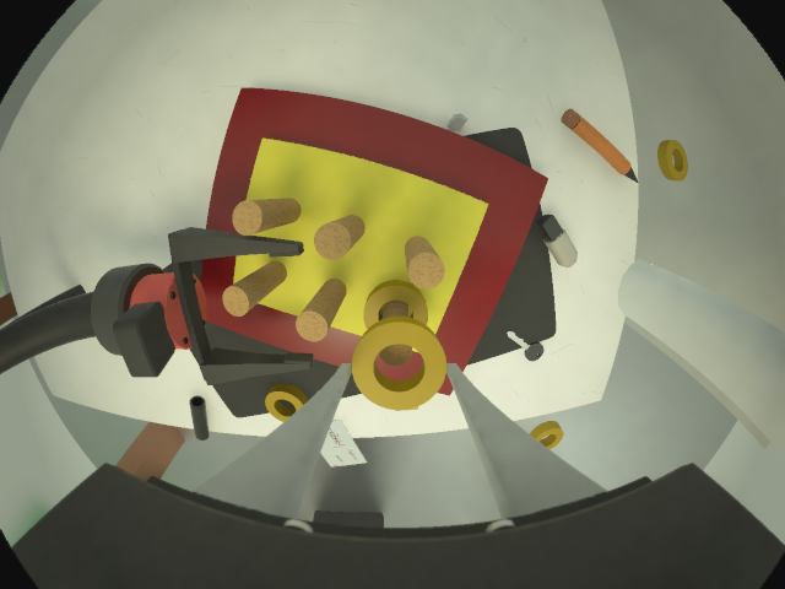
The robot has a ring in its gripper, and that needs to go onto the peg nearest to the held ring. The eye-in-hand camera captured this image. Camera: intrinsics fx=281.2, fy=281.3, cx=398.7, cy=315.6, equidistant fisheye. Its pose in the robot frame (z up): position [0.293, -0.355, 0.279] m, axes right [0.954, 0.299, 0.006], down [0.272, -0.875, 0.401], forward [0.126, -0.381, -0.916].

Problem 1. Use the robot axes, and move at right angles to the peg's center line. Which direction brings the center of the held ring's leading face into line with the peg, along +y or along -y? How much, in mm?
1 mm -y
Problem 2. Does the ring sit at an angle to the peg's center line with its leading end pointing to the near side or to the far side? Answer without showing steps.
far side
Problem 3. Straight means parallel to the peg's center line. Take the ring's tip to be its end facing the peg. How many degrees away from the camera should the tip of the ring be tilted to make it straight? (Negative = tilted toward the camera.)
-12.9°
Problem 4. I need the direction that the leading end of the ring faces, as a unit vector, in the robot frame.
[0.07, -0.21, -0.97]
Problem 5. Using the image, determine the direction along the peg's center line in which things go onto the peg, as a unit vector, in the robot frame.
[0.00, 0.00, -1.00]
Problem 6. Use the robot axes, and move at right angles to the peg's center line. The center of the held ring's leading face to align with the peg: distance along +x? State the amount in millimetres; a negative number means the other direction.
-2
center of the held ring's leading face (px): [399, 359]
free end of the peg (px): [395, 351]
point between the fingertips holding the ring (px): [399, 366]
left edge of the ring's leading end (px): [356, 358]
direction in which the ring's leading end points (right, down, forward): [0.00, -0.19, 0.98]
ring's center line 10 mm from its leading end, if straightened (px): [399, 369]
